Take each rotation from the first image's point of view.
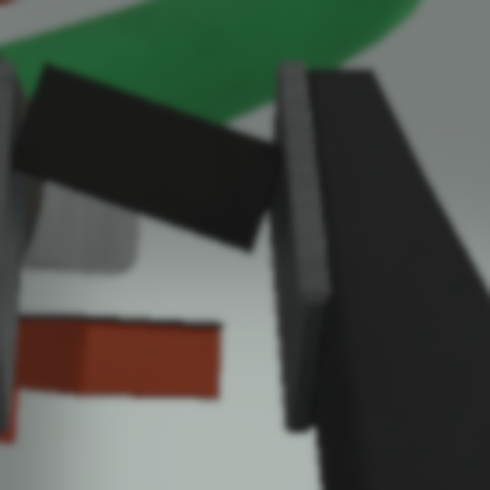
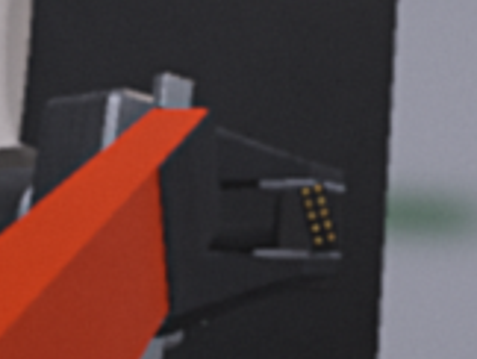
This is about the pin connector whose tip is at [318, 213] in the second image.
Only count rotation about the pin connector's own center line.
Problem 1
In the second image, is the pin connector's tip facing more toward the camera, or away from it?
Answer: toward
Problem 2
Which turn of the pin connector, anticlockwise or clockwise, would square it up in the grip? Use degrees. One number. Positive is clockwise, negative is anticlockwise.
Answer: -19
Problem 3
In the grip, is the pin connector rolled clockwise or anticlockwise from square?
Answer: clockwise
